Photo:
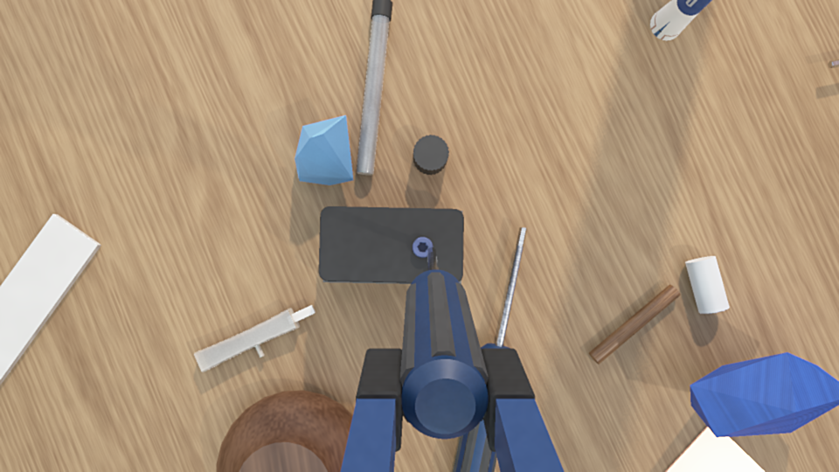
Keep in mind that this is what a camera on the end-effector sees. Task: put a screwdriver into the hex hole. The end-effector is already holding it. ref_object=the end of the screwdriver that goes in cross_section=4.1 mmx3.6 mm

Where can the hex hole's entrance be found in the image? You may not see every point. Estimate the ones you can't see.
[422, 247]
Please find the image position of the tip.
[431, 251]
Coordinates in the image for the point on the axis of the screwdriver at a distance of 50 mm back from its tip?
[434, 282]
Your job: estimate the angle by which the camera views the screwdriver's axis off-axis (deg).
13.3°
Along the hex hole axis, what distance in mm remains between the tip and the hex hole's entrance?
Hard to tell when looking along the axis: probably 0 to 12 mm. A side view would settle it.
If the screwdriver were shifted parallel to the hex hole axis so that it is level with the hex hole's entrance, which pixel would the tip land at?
[431, 251]
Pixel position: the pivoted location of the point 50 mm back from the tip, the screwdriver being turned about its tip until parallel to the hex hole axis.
[436, 248]
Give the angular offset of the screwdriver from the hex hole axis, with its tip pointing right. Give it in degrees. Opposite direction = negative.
0.9
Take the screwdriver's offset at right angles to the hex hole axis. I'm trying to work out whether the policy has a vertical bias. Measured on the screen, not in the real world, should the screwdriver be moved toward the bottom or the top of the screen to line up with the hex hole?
Top
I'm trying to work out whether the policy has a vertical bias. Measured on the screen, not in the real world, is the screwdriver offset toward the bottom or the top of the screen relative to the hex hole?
Bottom
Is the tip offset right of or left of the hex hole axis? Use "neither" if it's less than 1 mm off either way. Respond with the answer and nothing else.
Right
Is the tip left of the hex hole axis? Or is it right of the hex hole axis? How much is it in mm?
Right, 4.0 mm
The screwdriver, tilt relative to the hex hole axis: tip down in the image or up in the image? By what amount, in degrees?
Up, 14.5°
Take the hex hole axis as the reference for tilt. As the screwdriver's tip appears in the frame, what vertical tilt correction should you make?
Tip tilted down
